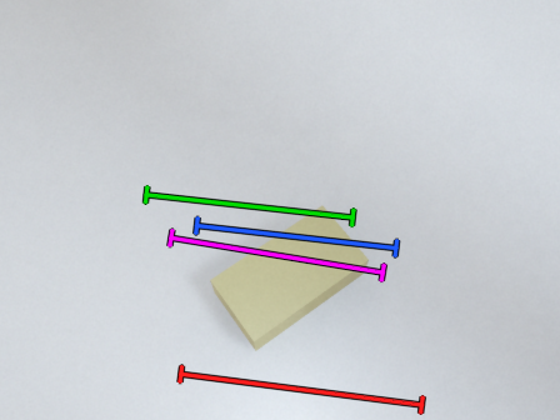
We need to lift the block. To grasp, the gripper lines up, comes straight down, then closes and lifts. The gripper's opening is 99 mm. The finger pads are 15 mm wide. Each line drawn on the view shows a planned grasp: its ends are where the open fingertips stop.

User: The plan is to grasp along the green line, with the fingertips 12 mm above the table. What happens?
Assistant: A finger catches its edge, and pushes it aside.
